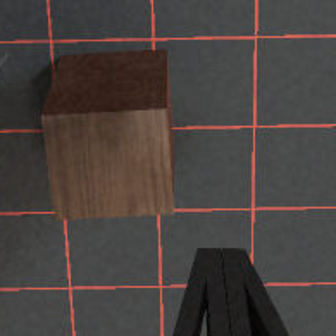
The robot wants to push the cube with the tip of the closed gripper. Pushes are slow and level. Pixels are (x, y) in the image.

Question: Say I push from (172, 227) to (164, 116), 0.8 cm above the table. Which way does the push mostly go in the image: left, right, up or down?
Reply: up

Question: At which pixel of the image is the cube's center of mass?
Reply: (114, 129)

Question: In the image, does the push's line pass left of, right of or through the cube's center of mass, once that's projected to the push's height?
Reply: Right of it

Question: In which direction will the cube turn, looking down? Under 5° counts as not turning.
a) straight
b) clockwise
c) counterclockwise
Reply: c
